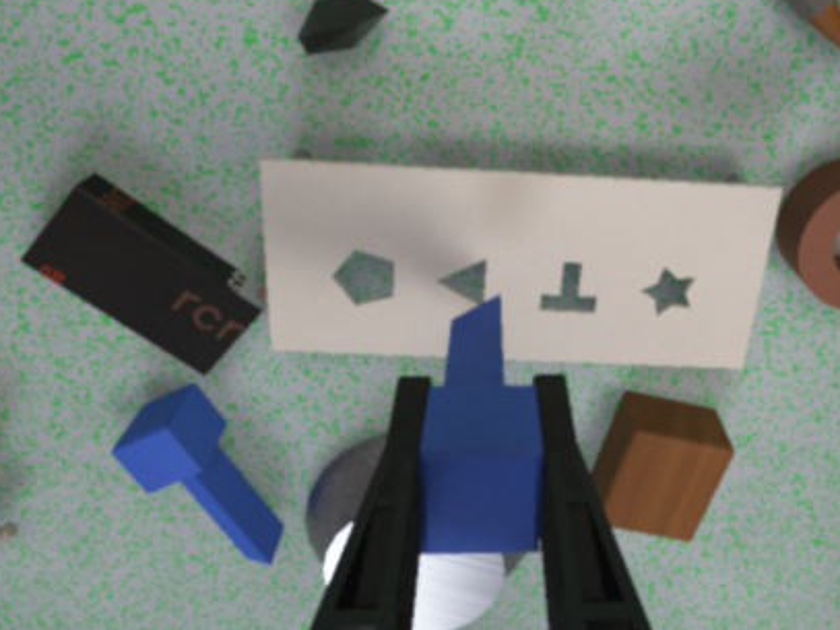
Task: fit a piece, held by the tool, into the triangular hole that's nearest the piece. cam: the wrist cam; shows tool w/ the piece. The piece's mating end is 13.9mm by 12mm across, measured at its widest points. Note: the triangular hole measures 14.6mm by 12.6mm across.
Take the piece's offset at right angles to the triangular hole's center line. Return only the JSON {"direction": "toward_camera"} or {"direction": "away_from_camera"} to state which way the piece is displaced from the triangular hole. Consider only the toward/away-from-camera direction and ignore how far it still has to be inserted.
{"direction": "away_from_camera"}

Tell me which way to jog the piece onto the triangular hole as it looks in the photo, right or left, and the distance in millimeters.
Left, 4.3 millimeters

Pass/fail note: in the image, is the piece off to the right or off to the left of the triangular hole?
Off to the right

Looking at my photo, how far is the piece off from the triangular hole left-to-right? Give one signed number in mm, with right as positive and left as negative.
+4.3 mm

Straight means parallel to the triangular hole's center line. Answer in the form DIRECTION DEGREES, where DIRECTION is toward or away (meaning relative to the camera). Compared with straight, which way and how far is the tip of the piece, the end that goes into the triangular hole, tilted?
away 7.3
